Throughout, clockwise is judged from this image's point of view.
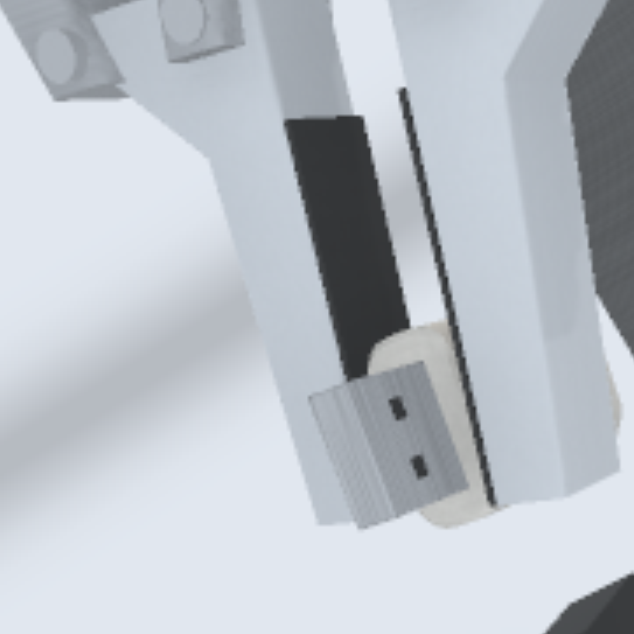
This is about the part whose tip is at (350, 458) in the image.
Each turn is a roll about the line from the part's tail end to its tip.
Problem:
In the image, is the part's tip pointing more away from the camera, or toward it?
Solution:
toward
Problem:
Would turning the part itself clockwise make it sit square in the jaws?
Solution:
yes
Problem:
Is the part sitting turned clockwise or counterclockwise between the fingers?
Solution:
counterclockwise
